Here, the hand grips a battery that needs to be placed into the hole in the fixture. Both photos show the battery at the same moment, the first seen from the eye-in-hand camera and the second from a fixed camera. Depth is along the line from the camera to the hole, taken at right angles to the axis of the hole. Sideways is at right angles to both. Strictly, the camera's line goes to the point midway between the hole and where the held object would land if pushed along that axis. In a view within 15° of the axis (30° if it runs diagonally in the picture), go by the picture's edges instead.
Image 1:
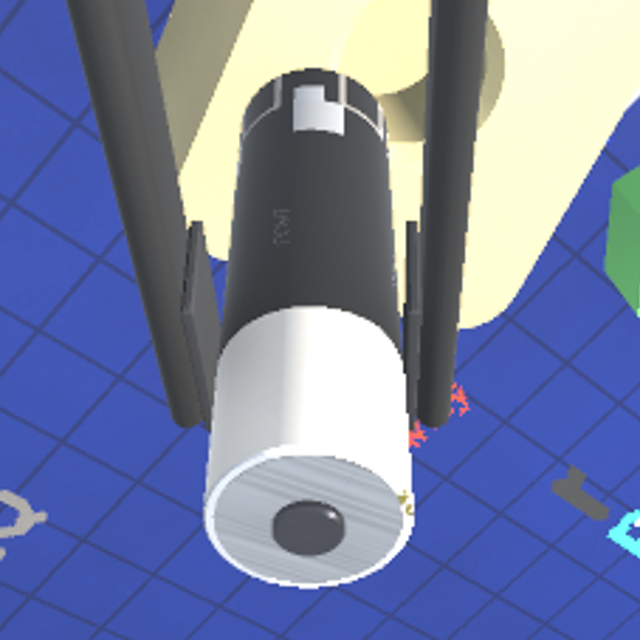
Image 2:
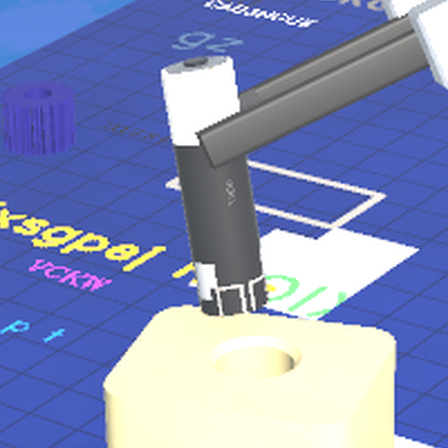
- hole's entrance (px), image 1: (416, 77)
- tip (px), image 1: (314, 133)
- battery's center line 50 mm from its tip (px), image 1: (310, 405)
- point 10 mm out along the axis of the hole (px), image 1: (437, 107)
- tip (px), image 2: (235, 306)
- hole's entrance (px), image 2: (255, 357)
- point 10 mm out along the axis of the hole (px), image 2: (254, 322)
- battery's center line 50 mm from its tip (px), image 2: (205, 121)
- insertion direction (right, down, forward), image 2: [0.08, 0.86, 0.51]
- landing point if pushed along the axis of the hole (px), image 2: (235, 332)
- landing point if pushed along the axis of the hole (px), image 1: (303, 109)
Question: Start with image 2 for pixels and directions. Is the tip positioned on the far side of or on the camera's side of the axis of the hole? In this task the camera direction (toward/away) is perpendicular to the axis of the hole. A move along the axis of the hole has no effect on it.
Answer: far side
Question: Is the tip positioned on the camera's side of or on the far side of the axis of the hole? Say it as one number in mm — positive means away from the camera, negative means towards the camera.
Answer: 15
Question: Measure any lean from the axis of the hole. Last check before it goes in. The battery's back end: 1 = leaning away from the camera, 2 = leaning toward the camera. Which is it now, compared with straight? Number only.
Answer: 1
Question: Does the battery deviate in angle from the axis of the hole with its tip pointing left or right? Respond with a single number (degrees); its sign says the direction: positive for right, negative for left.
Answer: 8
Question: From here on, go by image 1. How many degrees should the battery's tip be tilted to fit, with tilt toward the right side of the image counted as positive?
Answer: -13°
